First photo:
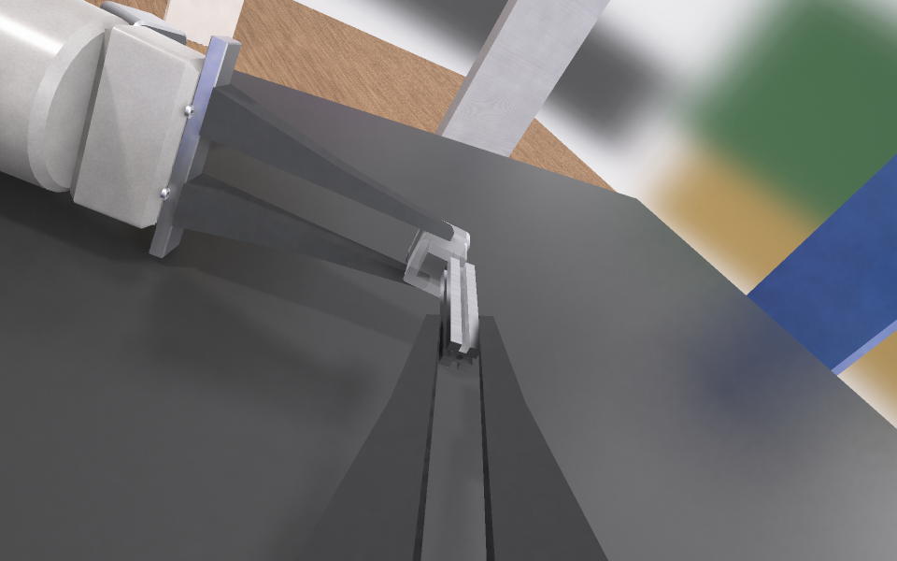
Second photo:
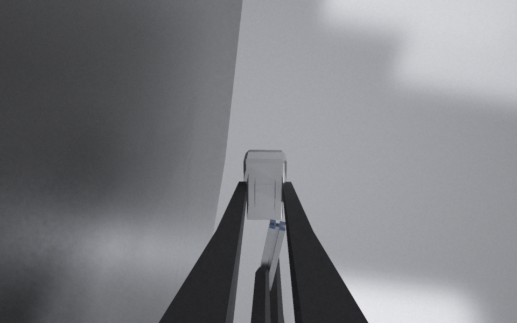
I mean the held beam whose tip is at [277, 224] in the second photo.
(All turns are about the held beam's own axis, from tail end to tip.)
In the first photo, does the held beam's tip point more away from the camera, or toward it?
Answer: away
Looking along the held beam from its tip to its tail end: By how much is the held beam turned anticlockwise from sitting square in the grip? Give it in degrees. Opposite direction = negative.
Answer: 22
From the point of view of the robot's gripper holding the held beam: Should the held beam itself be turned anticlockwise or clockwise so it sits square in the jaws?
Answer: anticlockwise
